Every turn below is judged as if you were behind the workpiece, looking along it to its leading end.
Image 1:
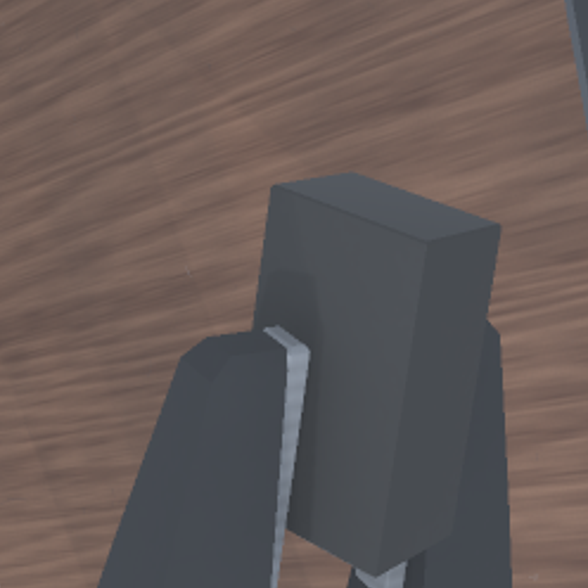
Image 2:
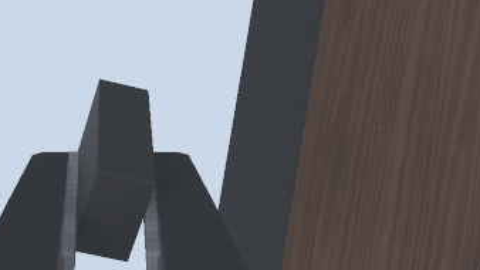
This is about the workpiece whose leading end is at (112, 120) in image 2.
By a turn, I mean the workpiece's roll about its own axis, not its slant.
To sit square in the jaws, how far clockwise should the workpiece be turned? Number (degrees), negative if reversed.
-15
